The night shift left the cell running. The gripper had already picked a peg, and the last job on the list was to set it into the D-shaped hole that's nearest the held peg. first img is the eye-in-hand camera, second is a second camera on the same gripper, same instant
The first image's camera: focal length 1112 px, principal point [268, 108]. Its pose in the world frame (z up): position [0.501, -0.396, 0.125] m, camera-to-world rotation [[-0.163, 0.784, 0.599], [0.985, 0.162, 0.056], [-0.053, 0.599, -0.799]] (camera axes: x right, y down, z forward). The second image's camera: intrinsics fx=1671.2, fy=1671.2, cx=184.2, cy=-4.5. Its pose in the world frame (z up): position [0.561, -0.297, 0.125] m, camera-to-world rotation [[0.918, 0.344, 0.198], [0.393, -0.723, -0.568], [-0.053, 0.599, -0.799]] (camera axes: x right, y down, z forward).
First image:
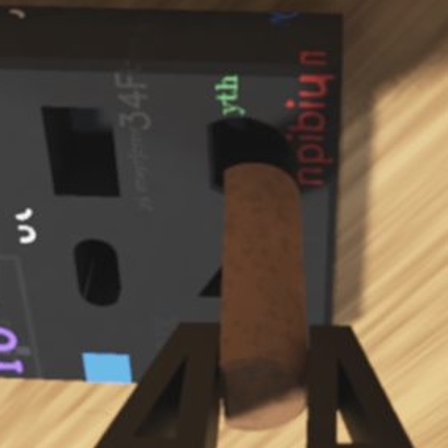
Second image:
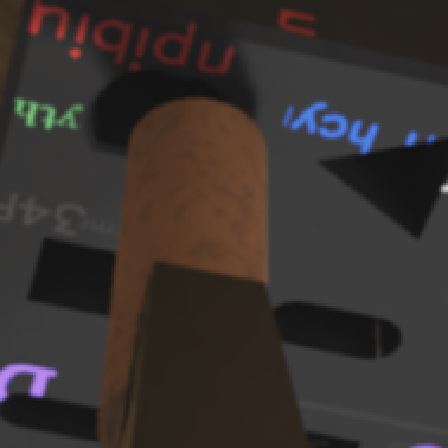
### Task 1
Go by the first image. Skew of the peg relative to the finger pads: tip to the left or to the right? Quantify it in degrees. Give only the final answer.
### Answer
4° left
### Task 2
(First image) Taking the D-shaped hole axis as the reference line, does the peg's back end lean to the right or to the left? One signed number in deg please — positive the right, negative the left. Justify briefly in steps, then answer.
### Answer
Tip at [253, 195]
30 mm back along its center line: [254, 379]
If it were straight, that would be at [235, 380]
The difference has a component of 18.1 px to the right
At about 9.34 px/mm, that's 18.1 / 9.34 = 1.9 mm
Its back end leans asin(1.9 / 30) = 4° that way, so its tip points to the left
So: 4
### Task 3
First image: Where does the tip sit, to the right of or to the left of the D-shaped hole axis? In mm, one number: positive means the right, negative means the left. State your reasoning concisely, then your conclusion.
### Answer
Tip at [253, 195], D-shaped hole at [241, 158]
Gap along the axis ≈ 3.8 mm
Pushed straight in, it lands at [255, 176]
Its miss has a component of 15.7 px to the right
Scale that way ≈ 7.66 px/mm
Offset = 15.7 / 7.66 = 2.0 mm
So: 2.0
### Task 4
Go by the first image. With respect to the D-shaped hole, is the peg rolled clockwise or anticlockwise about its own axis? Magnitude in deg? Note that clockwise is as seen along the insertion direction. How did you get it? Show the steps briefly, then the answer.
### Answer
Across its tip, its midline runs from [221, 196] to [284, 194]
Matched to the D-shaped hole, that would run from [221, 195] to [284, 195]
So it's rolled about 1° anticlockwise
So: 1° anticlockwise
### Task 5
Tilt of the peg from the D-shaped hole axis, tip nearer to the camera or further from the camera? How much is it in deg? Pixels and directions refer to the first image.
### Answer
1° further
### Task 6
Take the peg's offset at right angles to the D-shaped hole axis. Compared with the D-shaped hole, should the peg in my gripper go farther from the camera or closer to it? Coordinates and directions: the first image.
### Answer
It should go closer to the camera.
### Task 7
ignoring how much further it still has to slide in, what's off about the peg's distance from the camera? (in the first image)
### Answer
it's too far
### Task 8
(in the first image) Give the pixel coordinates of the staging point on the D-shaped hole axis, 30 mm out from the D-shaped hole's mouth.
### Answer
[221, 333]
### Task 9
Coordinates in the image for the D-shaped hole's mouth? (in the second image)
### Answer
[161, 127]
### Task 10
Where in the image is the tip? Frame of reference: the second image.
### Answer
[197, 149]
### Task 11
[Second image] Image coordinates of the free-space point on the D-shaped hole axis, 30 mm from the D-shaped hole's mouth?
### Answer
[135, 394]
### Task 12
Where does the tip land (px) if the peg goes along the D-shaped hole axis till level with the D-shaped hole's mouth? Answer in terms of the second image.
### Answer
[199, 120]
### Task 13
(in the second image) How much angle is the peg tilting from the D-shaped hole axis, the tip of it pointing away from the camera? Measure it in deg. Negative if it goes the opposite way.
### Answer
4
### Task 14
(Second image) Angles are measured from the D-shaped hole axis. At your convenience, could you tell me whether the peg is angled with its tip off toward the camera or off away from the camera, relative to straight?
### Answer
Away
